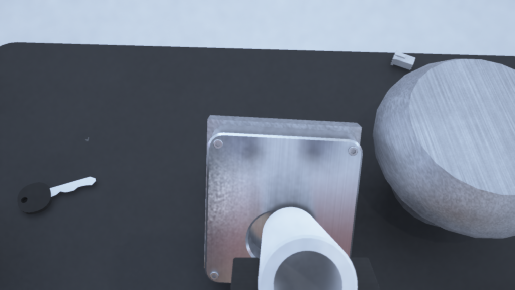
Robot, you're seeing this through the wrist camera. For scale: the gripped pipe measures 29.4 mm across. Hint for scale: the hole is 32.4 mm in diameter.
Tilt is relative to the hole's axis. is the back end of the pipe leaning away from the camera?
no

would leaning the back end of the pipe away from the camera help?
yes

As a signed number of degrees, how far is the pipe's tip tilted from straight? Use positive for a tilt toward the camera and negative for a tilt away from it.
-18°

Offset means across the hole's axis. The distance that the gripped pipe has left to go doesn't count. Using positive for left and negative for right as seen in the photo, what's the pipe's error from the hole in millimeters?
-6.8 mm

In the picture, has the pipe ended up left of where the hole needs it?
No

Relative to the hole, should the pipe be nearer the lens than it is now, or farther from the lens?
Farther

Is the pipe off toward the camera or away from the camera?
toward the camera
